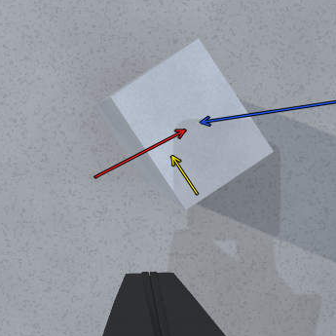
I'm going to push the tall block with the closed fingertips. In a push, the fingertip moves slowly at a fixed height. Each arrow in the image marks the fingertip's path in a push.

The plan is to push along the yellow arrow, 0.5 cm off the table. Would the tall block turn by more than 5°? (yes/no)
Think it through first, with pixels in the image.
The push goes from [197, 193] to [172, 156].
In the image, it goes mostly up.
The center of mass is at [166, 124]. Projected to the push's height, it's at [150, 124].
The push's line passes through the center of mass.
Pushing up, through the center of mass, slides it with almost no turn.
Answer: no
